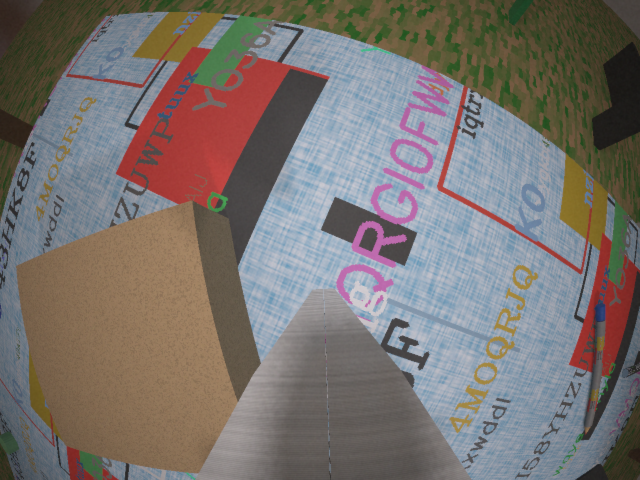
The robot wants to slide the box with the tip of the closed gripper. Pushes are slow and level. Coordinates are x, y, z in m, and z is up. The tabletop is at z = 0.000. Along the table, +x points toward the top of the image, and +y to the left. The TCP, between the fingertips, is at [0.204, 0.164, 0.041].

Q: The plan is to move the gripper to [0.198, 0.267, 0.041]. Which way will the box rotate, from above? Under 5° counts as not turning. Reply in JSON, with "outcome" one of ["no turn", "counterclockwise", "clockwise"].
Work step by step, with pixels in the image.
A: The push goes from [323, 293] to [124, 296].
In the image, it goes mostly left.
The center of mass is at [122, 352]. Projected to the push's height, it's at [106, 358].
The push's line passes above the center of mass.
Pushing left, above the center of mass, turns it counterclockwise.
Answer: {"outcome": "counterclockwise"}
